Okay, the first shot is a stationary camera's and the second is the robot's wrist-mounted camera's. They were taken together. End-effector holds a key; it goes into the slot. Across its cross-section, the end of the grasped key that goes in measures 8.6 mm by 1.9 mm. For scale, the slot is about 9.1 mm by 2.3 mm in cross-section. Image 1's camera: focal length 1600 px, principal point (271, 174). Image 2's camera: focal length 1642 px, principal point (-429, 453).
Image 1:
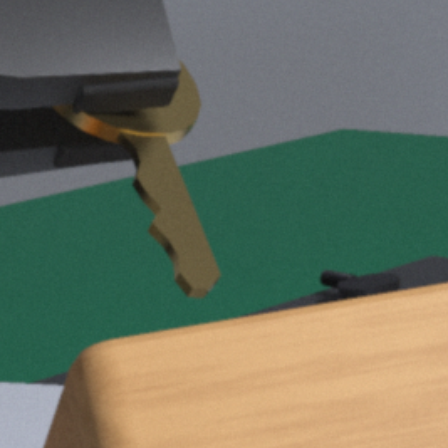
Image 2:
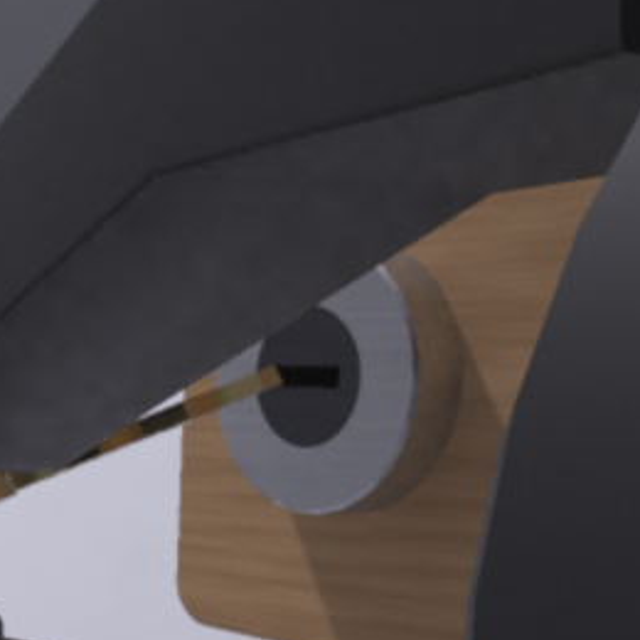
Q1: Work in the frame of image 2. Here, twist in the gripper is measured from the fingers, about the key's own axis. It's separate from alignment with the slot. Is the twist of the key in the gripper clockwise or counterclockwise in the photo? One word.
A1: counterclockwise
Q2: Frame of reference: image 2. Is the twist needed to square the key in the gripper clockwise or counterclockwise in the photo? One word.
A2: clockwise
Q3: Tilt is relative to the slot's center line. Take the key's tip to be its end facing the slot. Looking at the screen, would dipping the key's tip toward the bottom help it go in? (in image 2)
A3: Yes
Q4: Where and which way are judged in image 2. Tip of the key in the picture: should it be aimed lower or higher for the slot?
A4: lower
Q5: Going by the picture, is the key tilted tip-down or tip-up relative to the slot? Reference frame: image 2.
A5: tip-up
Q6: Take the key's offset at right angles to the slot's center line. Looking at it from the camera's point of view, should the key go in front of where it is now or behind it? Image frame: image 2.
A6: behind
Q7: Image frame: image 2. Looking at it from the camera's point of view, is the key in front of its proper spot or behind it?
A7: front
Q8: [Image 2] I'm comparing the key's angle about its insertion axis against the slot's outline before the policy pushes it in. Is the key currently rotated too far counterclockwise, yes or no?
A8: Yes.
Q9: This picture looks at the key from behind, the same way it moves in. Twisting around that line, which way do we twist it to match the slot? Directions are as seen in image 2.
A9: Clockwise.
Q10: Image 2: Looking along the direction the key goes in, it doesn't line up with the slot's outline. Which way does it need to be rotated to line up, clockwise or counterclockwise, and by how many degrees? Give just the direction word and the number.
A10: clockwise 18
